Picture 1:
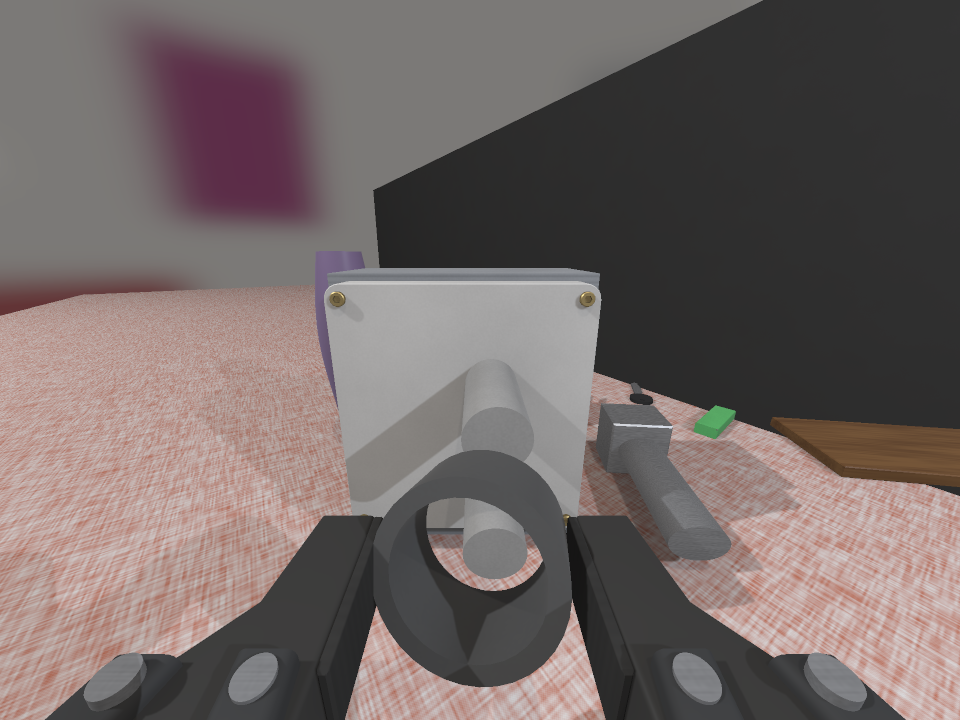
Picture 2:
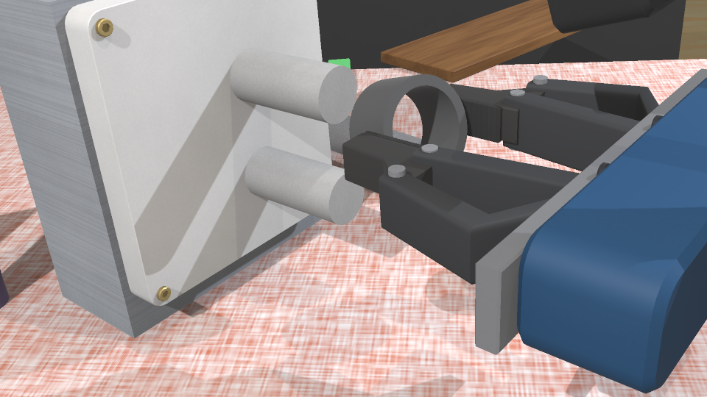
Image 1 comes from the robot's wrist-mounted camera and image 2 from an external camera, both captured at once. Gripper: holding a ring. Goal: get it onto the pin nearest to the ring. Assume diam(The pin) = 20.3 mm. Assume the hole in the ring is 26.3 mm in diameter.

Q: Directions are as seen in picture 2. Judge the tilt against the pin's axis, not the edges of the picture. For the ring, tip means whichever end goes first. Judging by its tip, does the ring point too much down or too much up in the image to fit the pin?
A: down
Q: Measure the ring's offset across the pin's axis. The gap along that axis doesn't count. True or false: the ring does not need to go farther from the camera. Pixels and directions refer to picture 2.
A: False
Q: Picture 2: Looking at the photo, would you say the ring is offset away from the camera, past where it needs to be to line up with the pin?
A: No
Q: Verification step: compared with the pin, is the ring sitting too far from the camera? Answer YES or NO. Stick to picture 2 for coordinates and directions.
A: NO
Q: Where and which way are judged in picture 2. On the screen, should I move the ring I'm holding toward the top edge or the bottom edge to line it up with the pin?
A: top
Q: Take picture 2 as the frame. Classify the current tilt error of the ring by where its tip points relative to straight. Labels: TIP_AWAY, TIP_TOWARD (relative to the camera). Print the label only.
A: TIP_AWAY
